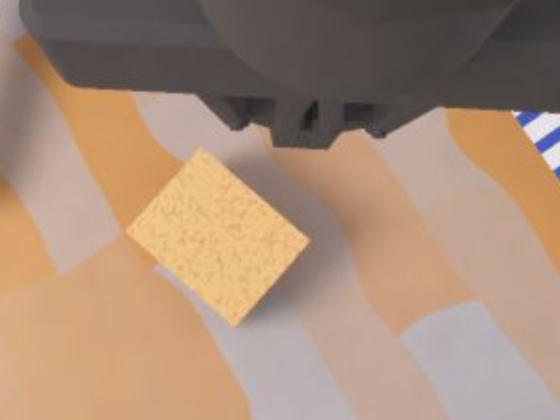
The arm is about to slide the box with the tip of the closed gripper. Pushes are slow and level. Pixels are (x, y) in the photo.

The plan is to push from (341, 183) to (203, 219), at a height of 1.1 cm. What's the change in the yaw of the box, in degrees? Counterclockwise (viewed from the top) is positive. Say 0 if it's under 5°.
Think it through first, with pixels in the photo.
In the photo, it goes mostly left.
The center of mass is at (219, 241).
The push's line passes above the center of mass.
Pushing left, above the center of mass, turns it counterclockwise.
Answer: 38
